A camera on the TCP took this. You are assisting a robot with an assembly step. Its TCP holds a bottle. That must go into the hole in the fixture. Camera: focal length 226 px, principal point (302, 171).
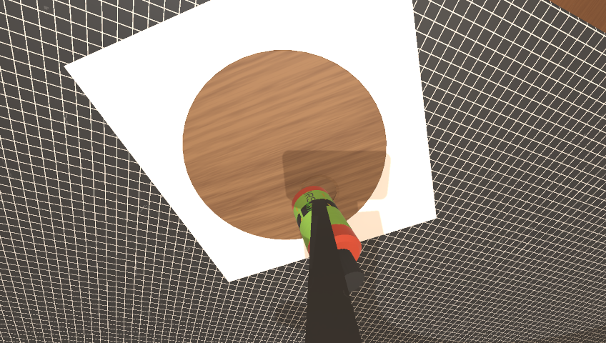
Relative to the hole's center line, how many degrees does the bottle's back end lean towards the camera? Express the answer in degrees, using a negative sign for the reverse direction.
-3
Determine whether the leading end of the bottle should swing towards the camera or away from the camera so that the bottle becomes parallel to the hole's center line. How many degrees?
3 deg away
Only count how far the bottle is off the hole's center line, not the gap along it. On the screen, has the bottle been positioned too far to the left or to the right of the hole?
It has been positioned too far to the left.
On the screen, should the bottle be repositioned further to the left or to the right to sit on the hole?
It should be repositioned further to the right.
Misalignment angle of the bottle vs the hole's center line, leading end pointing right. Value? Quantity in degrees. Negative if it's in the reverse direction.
-11
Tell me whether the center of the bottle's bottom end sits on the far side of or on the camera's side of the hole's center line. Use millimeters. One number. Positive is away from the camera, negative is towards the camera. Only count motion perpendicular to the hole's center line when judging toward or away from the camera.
-6.3
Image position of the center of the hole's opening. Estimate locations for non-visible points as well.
(318, 193)
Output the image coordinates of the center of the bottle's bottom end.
(309, 201)
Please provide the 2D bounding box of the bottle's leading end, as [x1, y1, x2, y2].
[294, 187, 324, 214]
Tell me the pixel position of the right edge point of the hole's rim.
(336, 190)
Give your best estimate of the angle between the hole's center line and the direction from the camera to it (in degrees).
32
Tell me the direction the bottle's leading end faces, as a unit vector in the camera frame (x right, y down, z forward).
[-0.26, -0.44, 0.86]
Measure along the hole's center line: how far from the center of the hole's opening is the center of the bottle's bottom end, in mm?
16.5 mm
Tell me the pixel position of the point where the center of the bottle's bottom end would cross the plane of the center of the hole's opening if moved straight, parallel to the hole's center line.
(307, 187)
